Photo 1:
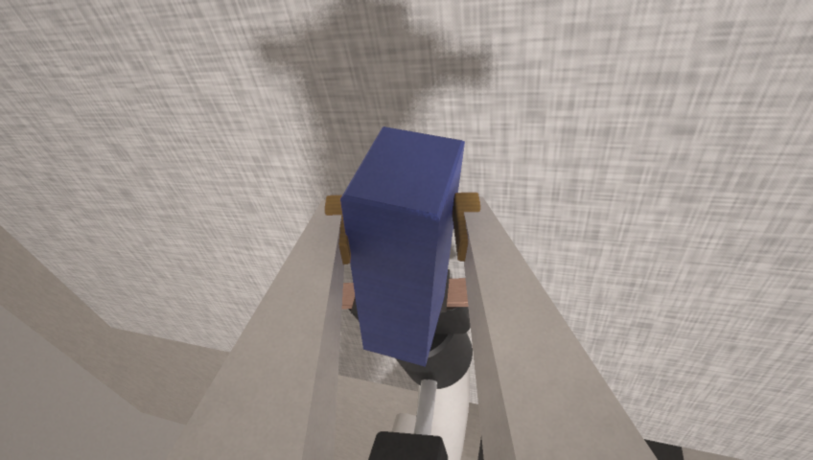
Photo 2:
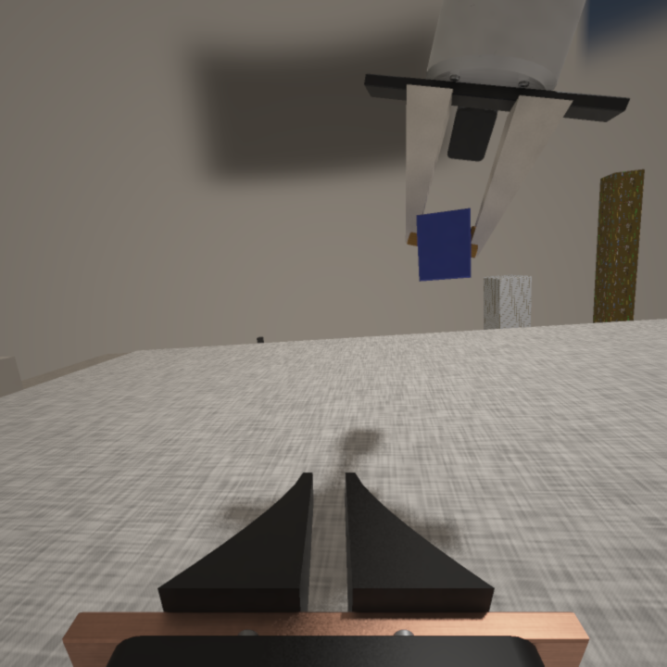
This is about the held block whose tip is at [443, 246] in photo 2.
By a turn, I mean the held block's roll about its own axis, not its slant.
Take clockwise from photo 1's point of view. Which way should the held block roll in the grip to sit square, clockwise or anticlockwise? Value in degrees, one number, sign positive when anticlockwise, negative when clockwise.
17
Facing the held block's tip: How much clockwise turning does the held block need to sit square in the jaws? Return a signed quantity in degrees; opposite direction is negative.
17
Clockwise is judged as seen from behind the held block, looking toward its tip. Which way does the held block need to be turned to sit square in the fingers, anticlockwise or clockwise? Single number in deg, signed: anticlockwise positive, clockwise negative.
17
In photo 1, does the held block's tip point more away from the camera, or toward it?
away
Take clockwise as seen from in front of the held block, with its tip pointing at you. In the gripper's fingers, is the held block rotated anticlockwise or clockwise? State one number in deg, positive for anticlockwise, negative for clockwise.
17
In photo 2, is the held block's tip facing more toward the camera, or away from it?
toward
